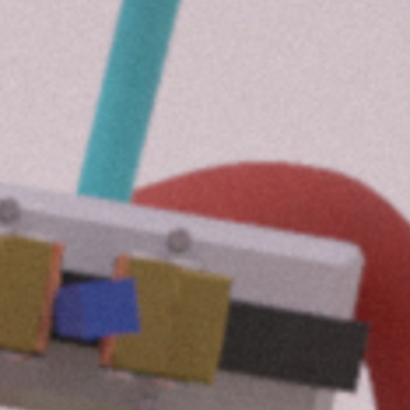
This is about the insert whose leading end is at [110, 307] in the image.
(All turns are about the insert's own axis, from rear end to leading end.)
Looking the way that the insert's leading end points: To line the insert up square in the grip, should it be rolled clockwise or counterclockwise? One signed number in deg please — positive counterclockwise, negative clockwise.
+17
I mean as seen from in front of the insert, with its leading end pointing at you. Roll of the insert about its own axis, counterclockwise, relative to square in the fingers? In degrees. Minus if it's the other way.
+17
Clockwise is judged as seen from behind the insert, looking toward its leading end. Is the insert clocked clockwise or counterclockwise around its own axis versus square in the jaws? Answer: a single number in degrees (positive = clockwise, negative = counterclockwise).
+17
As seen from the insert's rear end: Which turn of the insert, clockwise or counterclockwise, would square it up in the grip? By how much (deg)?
counterclockwise, 17 degrees
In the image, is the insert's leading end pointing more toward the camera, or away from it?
toward
